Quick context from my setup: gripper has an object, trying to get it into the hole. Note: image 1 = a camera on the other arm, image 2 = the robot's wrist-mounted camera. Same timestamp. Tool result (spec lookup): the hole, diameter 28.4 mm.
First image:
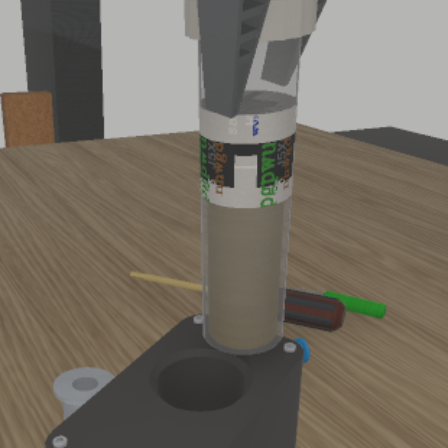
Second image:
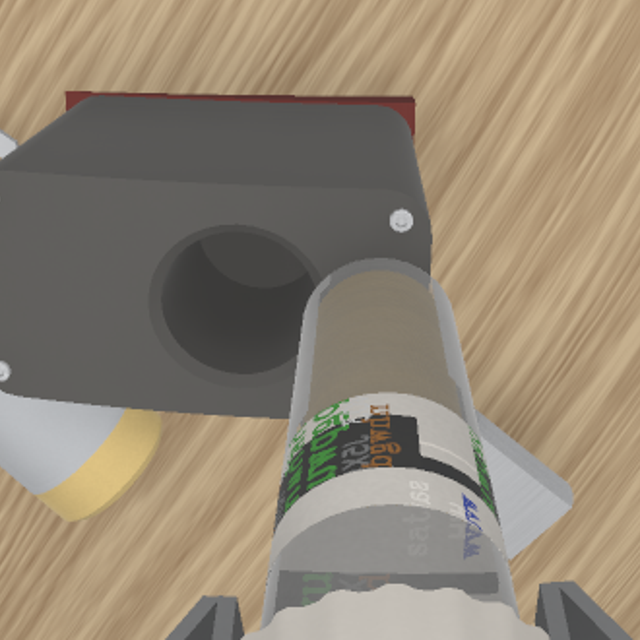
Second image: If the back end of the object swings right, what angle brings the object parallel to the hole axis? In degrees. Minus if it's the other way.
0.0
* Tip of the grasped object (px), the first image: [242, 334]
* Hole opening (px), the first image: [200, 377]
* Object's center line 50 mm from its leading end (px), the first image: [245, 192]
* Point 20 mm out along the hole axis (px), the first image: [199, 323]
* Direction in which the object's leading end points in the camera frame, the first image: [0.05, 0.84, 0.55]
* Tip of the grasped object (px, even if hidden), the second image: [378, 325]
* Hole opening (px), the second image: [237, 309]
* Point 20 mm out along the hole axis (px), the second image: [223, 357]
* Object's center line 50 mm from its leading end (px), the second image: [384, 477]
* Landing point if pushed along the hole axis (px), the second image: [378, 320]
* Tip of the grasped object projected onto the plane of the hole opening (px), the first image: [242, 340]
